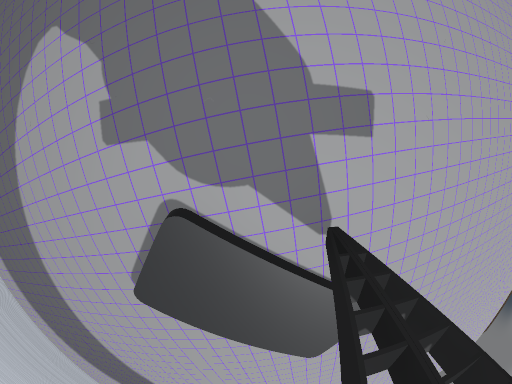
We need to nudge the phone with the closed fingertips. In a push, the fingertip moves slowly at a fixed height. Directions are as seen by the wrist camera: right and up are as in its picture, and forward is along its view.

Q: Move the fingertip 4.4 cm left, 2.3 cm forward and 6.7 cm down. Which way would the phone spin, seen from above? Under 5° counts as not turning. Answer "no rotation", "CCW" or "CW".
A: no rotation
